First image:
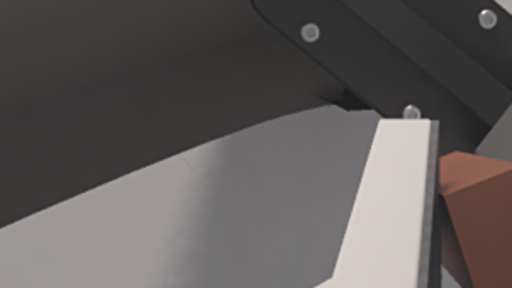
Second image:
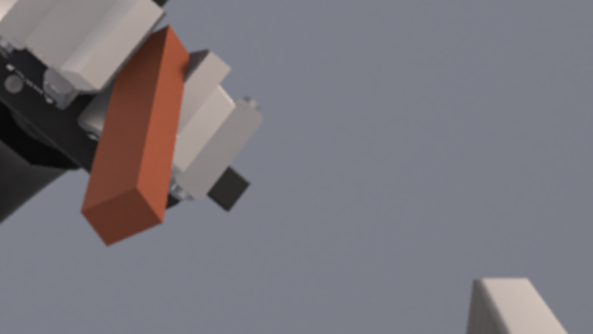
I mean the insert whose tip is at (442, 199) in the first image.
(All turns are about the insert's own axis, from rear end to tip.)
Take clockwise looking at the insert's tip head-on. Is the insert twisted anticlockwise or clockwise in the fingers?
clockwise

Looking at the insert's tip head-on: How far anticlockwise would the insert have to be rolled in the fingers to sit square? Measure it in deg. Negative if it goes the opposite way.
+20

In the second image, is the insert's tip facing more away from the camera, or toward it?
toward
